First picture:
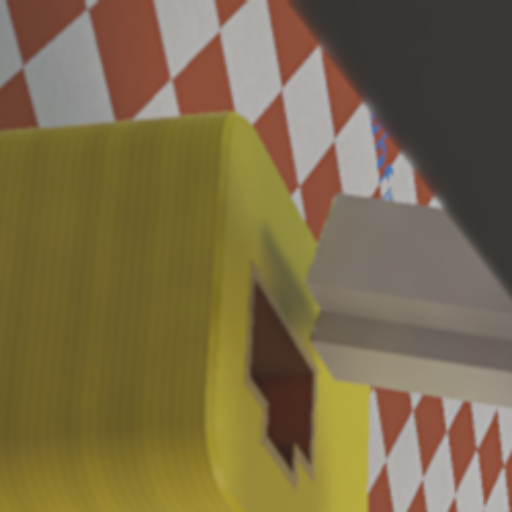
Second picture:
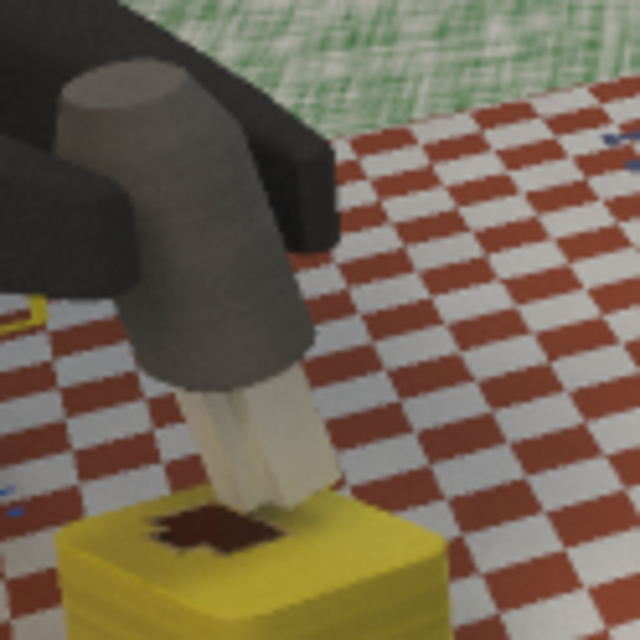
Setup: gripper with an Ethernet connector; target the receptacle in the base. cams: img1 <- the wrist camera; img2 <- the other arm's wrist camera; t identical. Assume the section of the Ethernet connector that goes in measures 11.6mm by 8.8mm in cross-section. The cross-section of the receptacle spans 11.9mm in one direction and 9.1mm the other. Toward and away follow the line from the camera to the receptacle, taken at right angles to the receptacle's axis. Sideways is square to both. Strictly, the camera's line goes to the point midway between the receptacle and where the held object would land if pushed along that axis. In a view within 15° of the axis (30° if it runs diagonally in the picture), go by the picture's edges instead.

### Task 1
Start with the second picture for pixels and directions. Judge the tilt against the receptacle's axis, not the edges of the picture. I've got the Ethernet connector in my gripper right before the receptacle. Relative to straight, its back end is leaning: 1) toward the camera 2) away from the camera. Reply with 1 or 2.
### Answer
1
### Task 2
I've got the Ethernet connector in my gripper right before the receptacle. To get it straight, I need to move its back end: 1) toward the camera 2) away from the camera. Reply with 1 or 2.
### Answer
2
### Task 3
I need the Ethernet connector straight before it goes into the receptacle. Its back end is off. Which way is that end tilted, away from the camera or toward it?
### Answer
Toward the camera.
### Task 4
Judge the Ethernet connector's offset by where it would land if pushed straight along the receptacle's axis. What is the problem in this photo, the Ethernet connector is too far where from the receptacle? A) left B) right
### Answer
B
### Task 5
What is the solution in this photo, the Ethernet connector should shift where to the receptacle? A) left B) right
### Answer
A
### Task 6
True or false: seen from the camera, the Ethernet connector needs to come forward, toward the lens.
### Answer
True
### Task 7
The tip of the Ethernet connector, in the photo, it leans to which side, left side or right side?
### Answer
right
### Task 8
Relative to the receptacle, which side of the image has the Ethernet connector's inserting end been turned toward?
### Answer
Right
